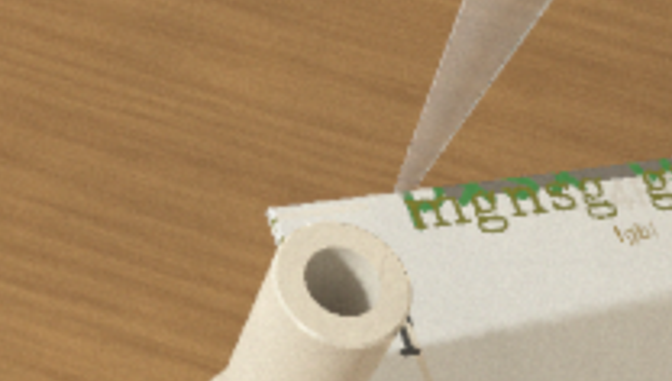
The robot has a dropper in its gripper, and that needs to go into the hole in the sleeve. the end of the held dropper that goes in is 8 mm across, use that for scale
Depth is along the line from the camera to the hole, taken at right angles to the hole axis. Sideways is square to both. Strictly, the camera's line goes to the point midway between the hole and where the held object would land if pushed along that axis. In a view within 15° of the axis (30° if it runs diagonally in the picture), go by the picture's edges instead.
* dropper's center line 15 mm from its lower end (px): (446, 108)
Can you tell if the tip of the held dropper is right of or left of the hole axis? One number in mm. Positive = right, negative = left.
1
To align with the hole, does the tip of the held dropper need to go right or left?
left
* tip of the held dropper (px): (402, 191)
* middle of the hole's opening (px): (342, 281)
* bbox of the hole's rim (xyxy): [304, 247, 381, 316]
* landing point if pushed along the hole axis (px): (350, 288)
